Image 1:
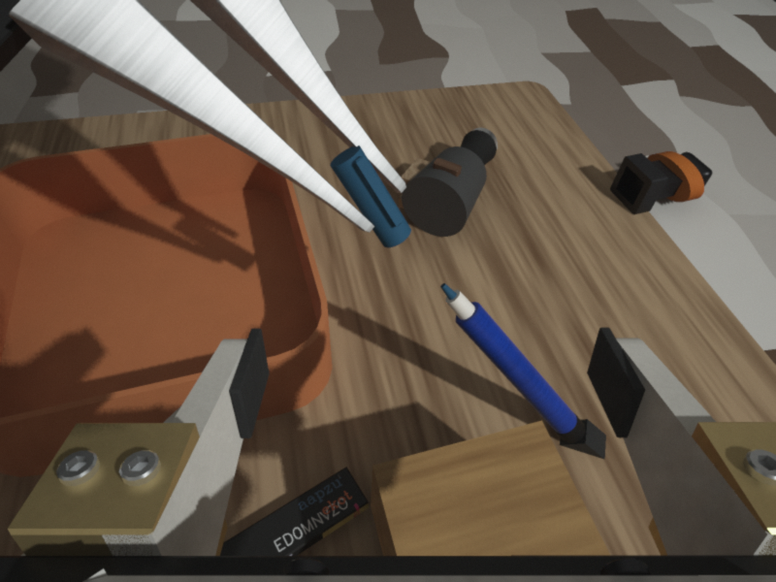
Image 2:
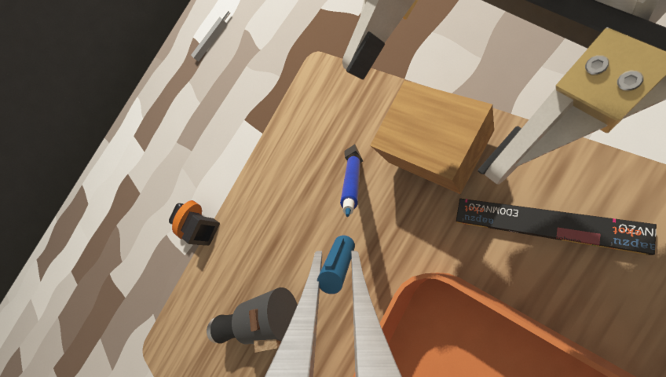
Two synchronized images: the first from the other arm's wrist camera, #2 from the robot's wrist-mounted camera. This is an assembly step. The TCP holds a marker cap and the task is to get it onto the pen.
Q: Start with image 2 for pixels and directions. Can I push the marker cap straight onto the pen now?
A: No. Swing the marker cap's rear end 8 degrees to the right and 5 degrees away from the viewer, pivoting on its leading end. Move the marker cap 3.7 mm toward the viewer. Then guide it straight on.
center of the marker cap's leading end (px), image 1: (397, 237)
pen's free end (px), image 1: (442, 285)
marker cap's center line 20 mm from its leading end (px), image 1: (365, 188)
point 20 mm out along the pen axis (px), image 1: (407, 245)
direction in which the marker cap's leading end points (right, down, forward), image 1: [0.49, 0.71, 0.50]
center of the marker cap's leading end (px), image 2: (344, 244)
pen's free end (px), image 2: (347, 215)
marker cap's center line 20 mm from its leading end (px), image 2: (336, 266)
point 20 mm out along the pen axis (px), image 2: (345, 235)
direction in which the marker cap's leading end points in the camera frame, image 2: [0.20, -0.30, 0.93]
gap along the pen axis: 22.8 mm
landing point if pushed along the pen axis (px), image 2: (347, 221)
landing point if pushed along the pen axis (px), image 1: (437, 283)
